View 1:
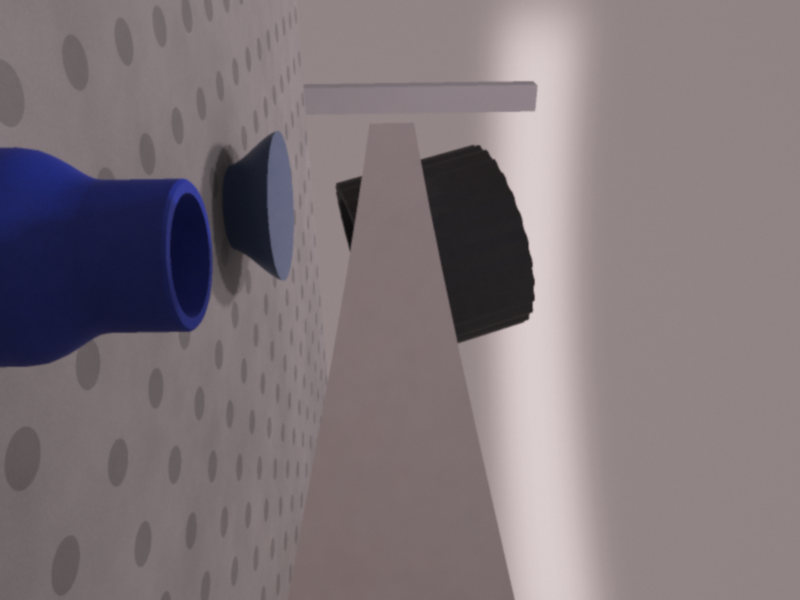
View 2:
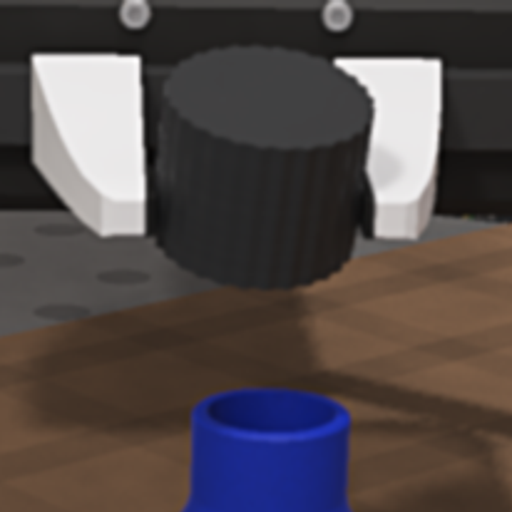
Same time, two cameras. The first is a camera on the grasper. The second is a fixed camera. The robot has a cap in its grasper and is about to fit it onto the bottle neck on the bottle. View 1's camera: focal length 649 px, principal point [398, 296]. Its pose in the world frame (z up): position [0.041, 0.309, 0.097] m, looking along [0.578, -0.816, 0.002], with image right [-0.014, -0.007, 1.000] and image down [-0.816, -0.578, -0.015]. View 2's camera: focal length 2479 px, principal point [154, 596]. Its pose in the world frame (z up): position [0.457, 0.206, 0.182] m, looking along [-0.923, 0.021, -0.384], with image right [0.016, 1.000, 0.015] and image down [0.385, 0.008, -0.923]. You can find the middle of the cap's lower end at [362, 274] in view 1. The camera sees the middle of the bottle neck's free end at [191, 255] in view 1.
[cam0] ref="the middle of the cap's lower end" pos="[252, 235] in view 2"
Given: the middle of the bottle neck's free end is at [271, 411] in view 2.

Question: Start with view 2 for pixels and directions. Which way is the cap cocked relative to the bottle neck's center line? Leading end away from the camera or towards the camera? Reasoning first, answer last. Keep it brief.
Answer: If it were straight, the cap would be seen about 76° from end-on
It's seen about 59° from end-on
Its rear end leans 76 - 59 = 17° towards the camera, so its leading end points away from the camera
Answer: away
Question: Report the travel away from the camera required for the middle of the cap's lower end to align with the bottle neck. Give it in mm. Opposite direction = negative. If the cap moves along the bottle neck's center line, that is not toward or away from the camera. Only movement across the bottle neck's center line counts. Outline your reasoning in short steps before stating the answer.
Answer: View 2: leading end at [252, 235], bottle neck at [271, 411]
View 1: leading end at [362, 274], bottle neck at [191, 255]
Let g be the gap along the axis, d the offset away from view 2's camera, and s the offset to the right in view 2
s ≈ -3.7 mm
In view 2 it looks 25.6 mm out along the axis: 0.95 g + 0.31 d = 25.6
In view 1 it looks 3.4 mm across the axis (down is positive): 0.73 d - 0.68 s = 3.4
Solving: g = 26.6 mm, d = 1.2 mm
Answer: -1.2
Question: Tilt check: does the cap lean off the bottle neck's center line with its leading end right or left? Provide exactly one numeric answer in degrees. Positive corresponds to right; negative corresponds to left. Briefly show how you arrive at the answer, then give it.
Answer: Leading end at [252, 235]
20 mm back along its center line: [268, 112]
If it were straight, that would be at [256, 98]
The difference has a component of 12.0 px right
At about 7.06 px/mm, that's 12.0 / 7.06 = 1.7 mm
Its rear end leans asin(1.7 / 20) = 5° that way, so its leading end points left
Answer: -5
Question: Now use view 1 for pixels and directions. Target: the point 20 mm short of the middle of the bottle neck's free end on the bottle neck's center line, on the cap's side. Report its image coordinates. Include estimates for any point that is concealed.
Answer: [320, 253]
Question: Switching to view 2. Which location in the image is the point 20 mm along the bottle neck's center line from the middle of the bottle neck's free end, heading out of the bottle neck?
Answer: [276, 281]
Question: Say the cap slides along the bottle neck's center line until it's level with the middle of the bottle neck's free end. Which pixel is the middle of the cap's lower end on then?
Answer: [247, 408]
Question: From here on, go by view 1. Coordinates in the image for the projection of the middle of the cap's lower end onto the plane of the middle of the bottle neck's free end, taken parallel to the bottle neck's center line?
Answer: [196, 277]
